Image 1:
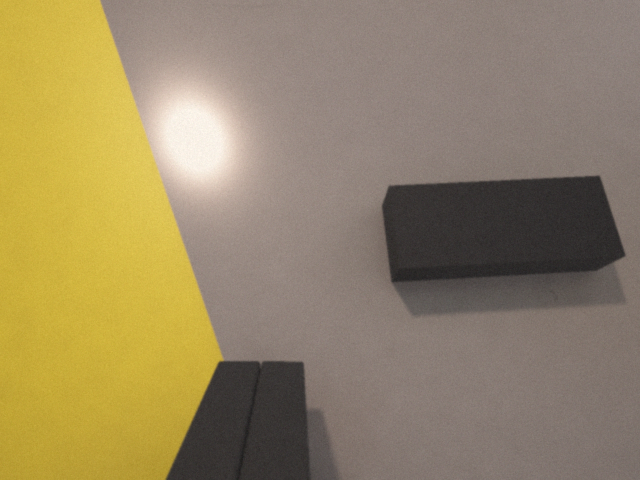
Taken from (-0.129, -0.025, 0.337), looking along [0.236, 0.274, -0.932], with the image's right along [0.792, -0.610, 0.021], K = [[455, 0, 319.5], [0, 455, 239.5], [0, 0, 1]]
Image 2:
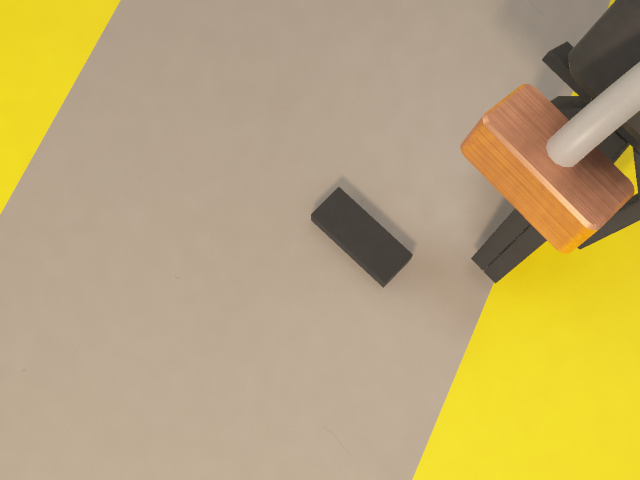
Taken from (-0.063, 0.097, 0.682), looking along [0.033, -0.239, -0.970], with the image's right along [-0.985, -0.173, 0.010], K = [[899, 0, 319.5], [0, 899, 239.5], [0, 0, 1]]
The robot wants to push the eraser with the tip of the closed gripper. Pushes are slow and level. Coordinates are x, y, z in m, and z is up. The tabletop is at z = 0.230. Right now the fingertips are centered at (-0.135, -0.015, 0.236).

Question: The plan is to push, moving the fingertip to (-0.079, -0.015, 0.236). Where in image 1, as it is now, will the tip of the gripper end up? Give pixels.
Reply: (456, 243)

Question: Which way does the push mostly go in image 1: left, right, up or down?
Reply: right

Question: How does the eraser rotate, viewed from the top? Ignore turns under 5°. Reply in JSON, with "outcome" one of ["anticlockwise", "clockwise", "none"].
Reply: {"outcome": "clockwise"}
